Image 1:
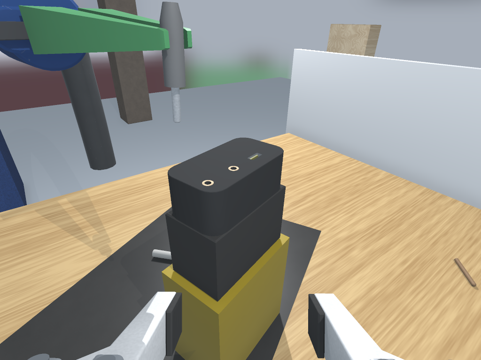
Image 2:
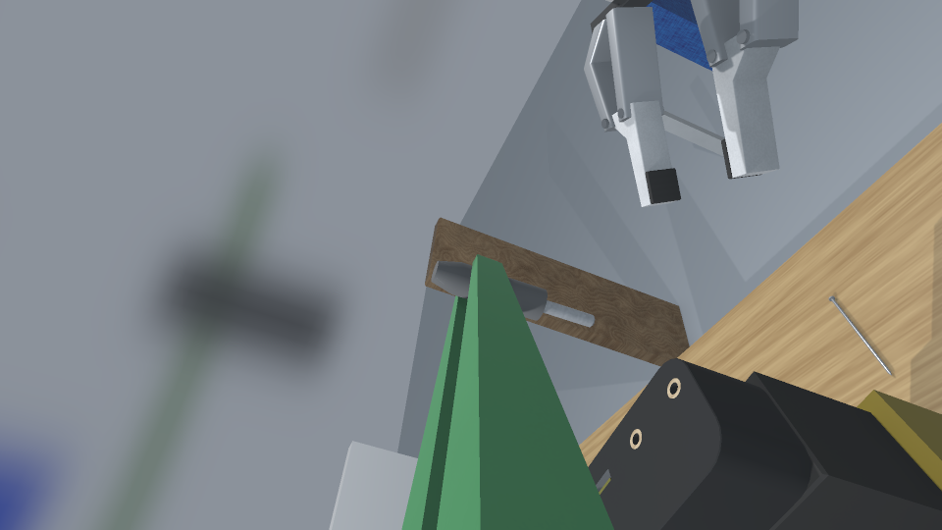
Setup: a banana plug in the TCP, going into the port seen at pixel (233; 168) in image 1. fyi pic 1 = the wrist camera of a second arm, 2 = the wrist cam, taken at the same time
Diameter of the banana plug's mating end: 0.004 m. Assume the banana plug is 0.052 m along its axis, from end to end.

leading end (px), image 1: (177, 122)
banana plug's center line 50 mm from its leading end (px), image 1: (170, 8)
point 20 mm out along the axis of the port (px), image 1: (233, 141)
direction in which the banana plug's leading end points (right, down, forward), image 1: [-0.05, 0.88, 0.47]
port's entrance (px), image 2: (636, 438)
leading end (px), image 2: (592, 321)
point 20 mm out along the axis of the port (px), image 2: (588, 424)
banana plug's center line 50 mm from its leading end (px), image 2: (441, 273)
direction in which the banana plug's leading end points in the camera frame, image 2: [0.93, 0.30, 0.19]
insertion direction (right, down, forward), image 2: [0.92, 0.33, 0.22]
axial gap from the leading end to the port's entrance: 42 mm
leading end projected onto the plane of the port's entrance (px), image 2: (704, 360)
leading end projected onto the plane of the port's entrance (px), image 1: (184, 191)
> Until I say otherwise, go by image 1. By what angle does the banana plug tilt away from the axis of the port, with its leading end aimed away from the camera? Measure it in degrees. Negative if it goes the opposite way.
-1.0
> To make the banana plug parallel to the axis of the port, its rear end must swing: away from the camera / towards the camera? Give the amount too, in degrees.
towards, 1.0 degrees
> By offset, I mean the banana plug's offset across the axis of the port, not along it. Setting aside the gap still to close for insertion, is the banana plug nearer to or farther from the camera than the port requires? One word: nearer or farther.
nearer
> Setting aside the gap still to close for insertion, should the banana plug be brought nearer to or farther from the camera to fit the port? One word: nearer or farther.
farther
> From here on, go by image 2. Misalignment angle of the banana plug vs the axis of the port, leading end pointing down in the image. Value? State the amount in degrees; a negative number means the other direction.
-1.4
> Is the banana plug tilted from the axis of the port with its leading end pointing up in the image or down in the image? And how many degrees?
up, 1.4 degrees
